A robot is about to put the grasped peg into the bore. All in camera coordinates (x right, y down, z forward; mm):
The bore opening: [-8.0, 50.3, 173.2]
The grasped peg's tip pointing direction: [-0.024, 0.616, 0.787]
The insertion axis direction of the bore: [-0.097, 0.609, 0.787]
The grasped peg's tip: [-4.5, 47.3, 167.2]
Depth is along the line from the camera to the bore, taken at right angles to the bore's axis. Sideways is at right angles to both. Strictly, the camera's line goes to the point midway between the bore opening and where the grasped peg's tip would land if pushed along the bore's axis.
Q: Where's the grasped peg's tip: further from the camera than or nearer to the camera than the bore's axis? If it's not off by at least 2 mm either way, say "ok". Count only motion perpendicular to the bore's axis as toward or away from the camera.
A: ok

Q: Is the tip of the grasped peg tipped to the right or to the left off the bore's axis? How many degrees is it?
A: right, 4 deg

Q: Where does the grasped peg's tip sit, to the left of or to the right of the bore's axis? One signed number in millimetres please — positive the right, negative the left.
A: 3
